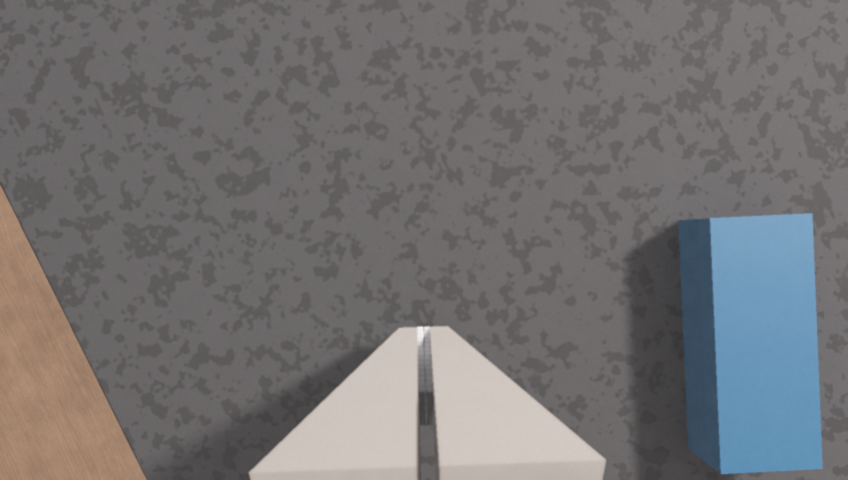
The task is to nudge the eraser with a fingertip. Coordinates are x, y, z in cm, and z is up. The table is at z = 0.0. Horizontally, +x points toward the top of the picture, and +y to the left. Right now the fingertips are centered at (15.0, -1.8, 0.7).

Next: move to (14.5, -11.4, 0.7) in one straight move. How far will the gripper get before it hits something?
About 6.1 cm

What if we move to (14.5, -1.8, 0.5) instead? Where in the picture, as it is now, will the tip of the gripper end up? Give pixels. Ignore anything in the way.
(425, 359)

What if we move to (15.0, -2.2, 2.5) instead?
(446, 361)

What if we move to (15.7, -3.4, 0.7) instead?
(489, 312)

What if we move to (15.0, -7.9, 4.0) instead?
(769, 384)

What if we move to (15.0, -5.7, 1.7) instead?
(598, 351)

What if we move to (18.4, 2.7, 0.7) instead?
(240, 205)
